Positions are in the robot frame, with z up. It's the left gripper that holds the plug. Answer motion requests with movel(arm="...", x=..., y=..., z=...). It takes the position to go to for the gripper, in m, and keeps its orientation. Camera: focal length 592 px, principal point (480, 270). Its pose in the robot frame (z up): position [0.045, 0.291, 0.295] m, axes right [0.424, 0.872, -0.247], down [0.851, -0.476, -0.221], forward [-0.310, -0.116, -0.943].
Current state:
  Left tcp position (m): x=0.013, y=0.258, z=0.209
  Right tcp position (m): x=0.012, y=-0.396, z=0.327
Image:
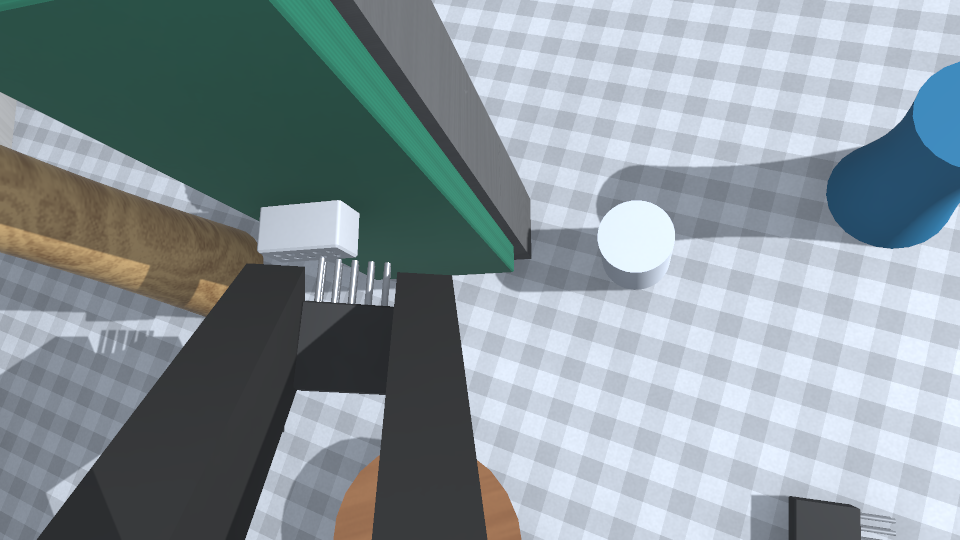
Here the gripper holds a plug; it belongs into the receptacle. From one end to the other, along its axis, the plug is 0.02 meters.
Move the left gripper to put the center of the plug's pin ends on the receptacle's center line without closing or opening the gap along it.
movel(arm="left", x=0.008, y=0.247, z=0.204)
